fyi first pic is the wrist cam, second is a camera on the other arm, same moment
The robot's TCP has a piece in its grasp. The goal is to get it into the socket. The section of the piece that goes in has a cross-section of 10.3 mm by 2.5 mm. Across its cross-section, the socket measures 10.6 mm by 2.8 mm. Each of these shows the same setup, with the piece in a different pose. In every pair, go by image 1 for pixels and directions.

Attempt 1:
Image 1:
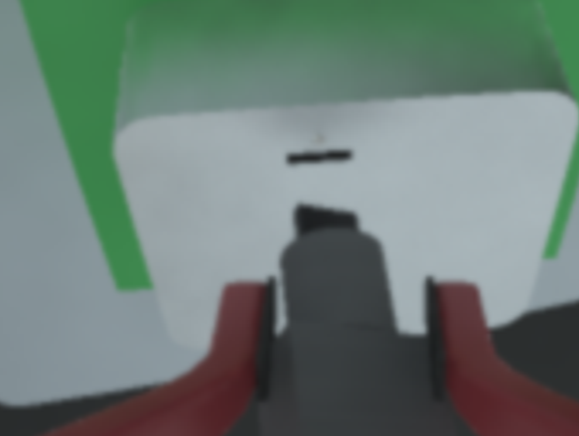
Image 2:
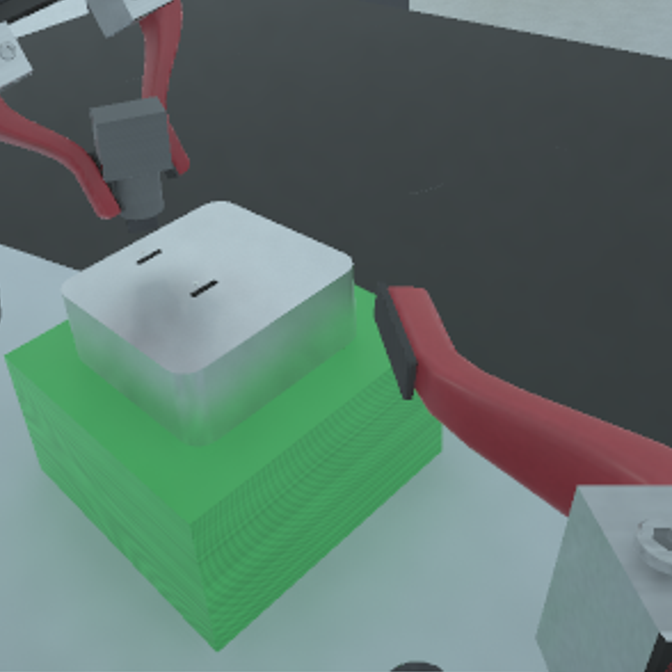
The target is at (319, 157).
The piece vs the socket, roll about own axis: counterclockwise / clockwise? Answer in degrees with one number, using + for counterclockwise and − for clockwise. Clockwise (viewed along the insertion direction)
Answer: -25
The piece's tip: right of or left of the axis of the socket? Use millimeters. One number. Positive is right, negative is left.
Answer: 0
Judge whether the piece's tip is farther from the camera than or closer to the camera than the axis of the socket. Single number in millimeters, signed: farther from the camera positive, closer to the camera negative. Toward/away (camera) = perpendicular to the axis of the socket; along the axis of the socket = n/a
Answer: 0
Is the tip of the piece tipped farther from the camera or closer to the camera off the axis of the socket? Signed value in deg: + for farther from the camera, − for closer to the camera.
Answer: -3
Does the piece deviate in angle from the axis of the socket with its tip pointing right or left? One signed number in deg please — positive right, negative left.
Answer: -2
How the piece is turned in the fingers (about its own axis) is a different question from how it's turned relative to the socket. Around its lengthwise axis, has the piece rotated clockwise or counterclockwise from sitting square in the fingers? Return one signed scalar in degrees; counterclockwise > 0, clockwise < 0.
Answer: -25
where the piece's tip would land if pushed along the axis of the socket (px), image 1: (319, 156)

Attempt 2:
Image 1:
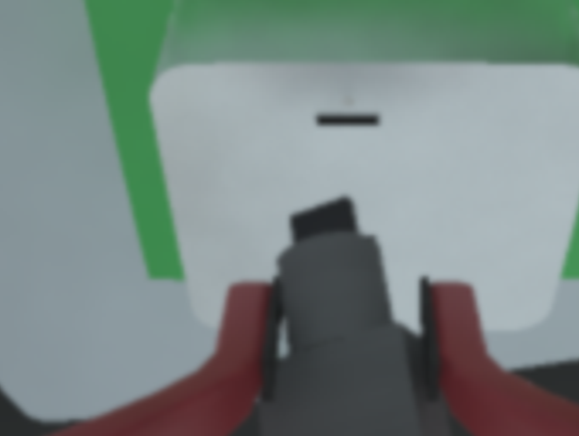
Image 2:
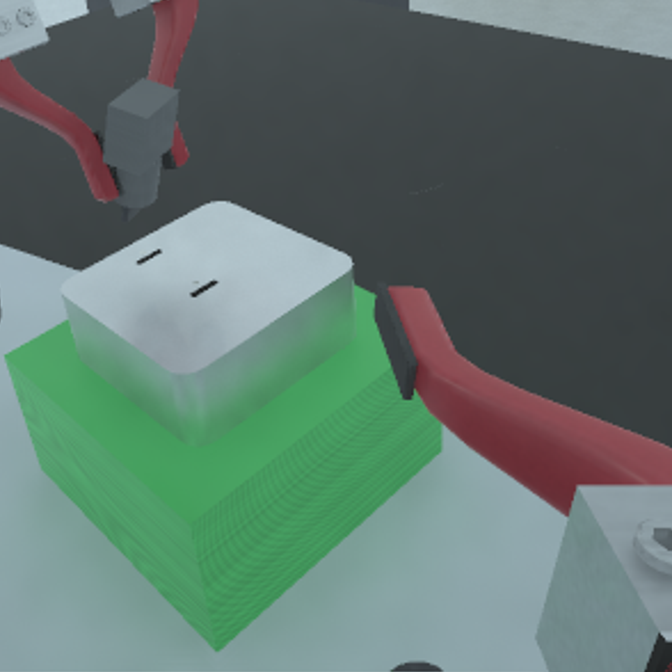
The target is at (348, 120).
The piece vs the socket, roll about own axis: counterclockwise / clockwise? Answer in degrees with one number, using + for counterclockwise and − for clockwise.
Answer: +25
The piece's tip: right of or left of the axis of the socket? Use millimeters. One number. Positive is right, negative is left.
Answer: -4
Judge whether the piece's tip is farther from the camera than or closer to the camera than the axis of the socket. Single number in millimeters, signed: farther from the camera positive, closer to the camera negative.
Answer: +1
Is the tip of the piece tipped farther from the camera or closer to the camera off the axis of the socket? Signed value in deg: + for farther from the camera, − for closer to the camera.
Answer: -15
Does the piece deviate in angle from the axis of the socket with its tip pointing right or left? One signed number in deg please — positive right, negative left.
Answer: -9
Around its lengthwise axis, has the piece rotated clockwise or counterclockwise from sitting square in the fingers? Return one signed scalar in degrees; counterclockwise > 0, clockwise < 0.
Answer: +24
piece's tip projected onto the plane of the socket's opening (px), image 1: (323, 123)

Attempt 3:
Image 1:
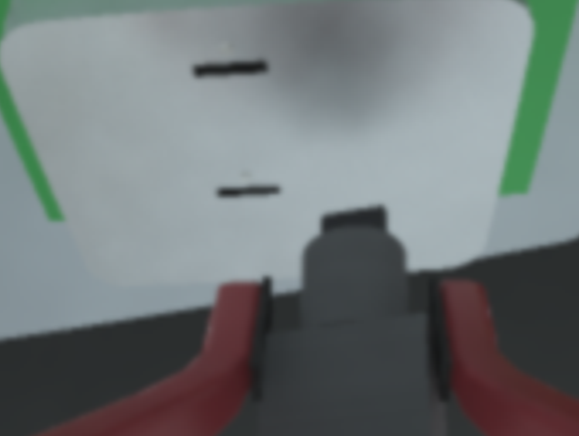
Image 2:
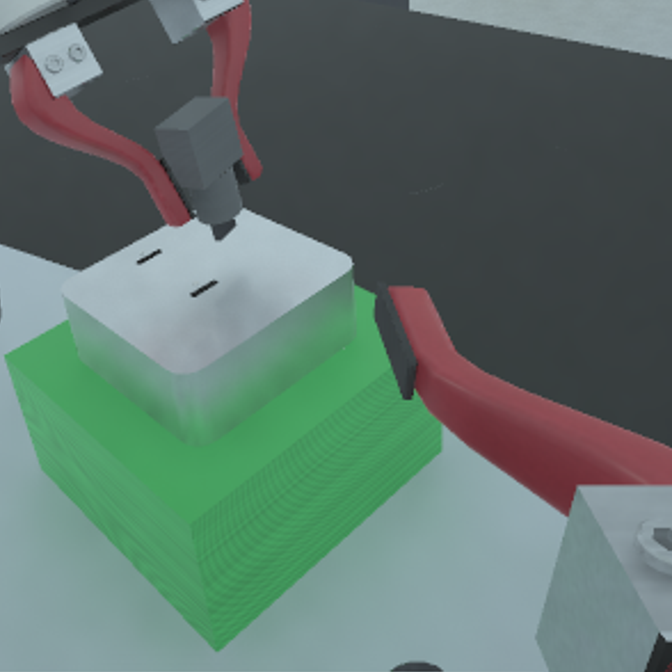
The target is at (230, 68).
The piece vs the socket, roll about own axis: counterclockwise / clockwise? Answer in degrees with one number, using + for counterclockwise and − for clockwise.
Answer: +14
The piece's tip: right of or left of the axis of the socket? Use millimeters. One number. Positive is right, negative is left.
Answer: +17
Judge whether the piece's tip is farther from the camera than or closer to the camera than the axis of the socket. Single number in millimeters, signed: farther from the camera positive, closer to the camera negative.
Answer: +23
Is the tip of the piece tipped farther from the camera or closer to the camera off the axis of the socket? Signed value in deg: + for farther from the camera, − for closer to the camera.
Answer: +5
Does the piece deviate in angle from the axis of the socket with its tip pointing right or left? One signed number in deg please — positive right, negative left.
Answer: +4
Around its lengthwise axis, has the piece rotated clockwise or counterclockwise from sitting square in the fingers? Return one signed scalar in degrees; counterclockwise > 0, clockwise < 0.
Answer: +14
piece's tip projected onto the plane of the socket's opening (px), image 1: (349, 161)

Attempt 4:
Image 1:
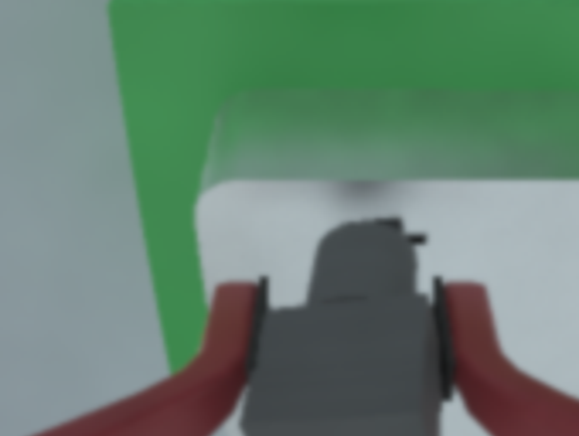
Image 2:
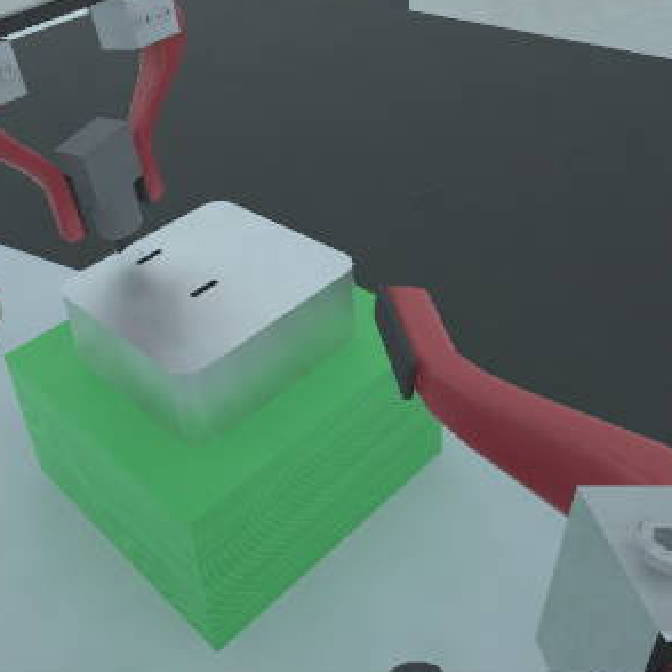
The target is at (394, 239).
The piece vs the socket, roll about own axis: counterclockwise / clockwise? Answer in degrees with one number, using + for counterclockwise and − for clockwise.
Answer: +13
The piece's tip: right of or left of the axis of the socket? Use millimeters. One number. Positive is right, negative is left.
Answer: -4
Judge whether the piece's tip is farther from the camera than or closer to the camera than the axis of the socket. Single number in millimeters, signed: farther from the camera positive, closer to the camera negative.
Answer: -7
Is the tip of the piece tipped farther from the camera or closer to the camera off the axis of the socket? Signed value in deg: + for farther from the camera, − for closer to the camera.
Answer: 0
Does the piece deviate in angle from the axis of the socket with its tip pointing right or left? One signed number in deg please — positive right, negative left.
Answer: +6
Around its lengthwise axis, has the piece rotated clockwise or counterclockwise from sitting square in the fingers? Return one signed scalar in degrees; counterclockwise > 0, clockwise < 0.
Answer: +13
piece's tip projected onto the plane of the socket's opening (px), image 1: (370, 207)

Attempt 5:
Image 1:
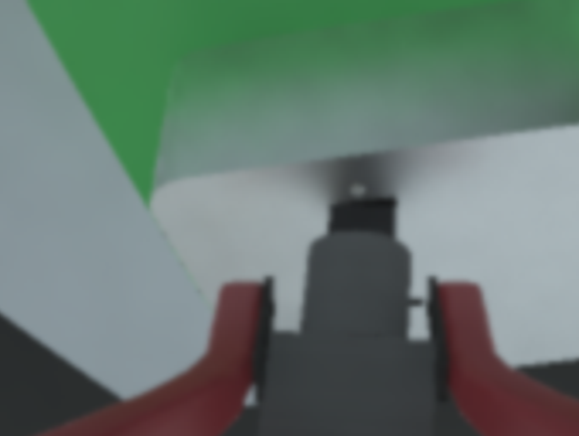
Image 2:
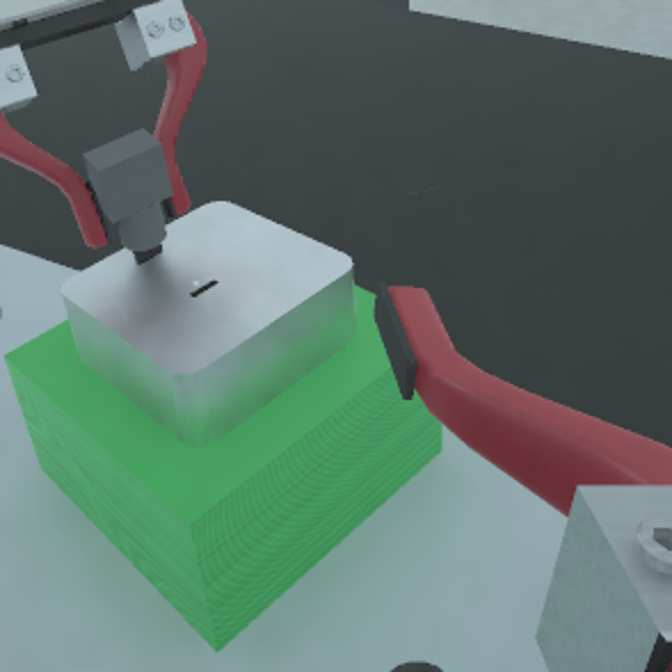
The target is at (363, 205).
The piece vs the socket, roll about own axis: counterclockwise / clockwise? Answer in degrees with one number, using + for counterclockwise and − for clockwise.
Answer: -11
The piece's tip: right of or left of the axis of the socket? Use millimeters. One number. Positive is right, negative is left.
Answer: 0
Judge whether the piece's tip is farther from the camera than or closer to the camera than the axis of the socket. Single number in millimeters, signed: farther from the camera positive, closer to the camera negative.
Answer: 0
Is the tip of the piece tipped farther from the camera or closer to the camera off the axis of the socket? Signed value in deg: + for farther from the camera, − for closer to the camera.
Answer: -5
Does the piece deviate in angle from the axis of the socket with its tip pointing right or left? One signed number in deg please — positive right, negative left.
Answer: +4
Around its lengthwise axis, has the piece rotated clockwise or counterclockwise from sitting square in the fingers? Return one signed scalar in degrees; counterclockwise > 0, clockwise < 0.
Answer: 0
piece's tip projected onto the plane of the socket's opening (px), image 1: (363, 206)

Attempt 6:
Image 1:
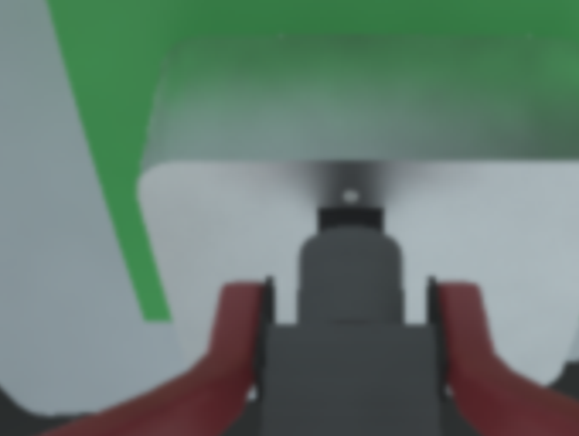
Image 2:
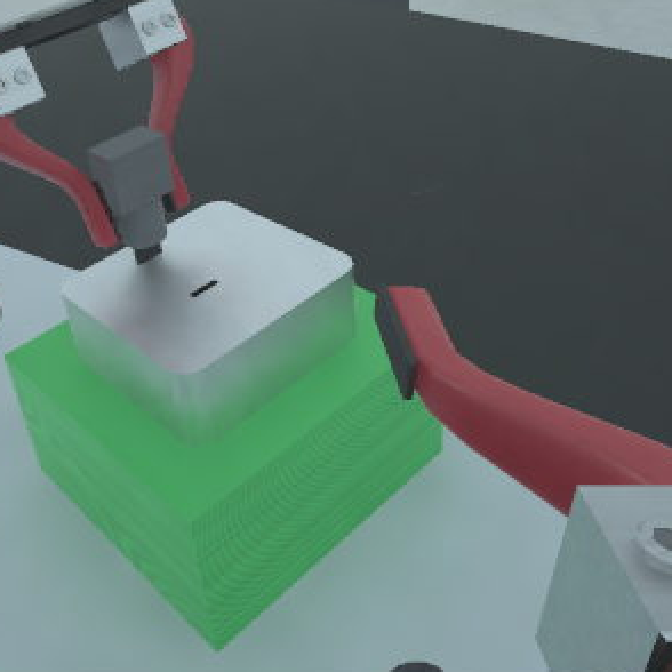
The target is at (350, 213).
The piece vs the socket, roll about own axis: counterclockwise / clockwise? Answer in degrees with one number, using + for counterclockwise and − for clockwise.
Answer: 0
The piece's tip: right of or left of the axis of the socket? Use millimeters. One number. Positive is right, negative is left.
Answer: 0
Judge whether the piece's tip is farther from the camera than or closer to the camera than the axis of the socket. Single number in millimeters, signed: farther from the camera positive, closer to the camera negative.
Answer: 0
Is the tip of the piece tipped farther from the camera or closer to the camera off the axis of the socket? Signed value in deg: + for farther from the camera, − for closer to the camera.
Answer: 0
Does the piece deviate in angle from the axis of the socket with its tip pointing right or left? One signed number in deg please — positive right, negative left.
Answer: 0
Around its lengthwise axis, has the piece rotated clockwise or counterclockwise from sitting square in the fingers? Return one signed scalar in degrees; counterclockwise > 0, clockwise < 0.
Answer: 0
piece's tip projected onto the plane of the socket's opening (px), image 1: (350, 213)
